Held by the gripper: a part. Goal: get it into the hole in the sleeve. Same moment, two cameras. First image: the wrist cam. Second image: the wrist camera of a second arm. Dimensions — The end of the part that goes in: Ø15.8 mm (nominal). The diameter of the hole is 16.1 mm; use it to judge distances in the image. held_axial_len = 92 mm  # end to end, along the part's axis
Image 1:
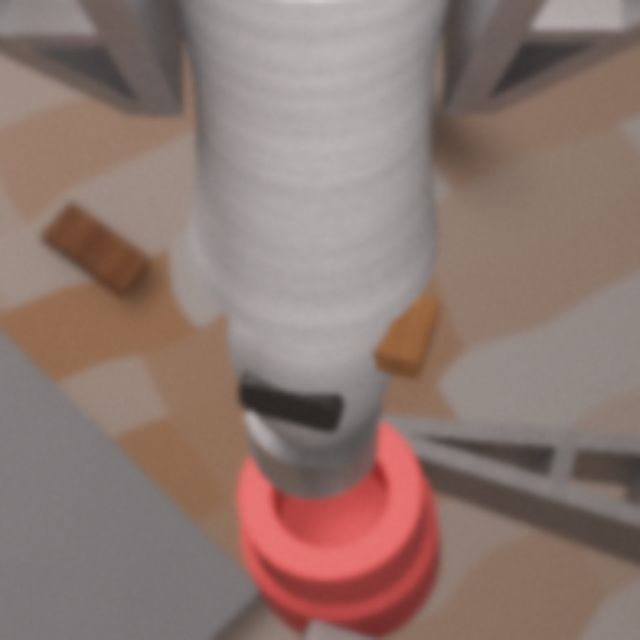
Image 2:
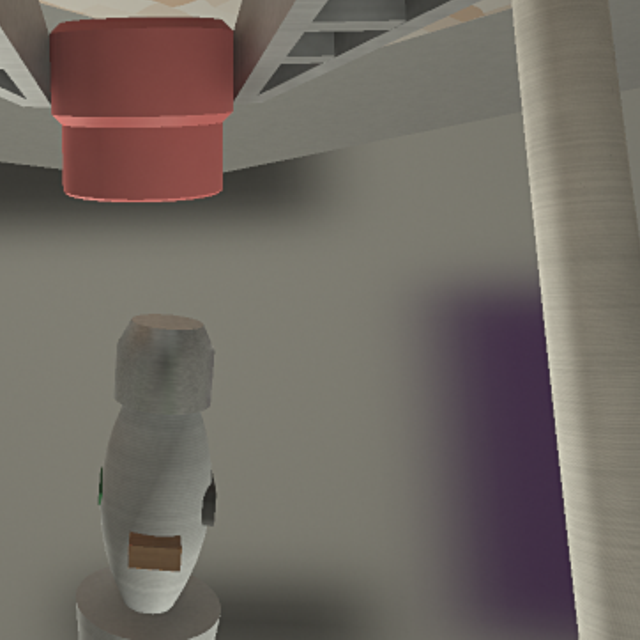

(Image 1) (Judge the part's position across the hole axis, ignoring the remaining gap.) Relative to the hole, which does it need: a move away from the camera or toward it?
away
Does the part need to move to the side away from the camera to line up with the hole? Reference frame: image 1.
Yes
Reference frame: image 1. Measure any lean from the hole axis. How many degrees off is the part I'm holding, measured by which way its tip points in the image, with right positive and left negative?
-7°
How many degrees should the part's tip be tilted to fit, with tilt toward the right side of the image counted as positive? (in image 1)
7°
